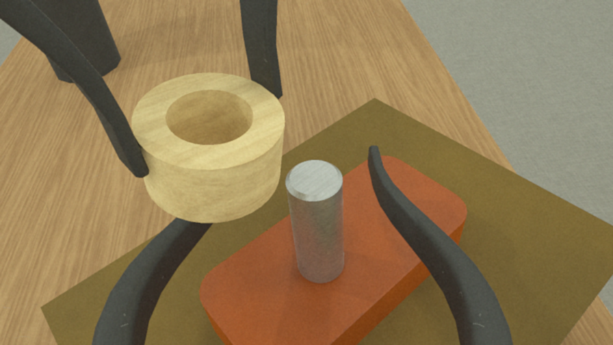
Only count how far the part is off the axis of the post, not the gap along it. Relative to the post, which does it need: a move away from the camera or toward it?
away
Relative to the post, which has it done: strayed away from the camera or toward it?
toward
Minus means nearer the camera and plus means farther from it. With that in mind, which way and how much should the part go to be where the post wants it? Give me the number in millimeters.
+4.6 mm
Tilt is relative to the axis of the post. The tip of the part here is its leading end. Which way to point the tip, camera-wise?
Toward the camera.
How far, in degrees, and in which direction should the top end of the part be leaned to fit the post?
9° to the left
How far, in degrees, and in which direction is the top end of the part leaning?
9° to the right
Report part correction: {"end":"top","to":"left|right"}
{"end":"top","to":"left"}
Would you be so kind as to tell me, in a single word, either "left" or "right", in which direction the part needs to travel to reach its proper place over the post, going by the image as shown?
right
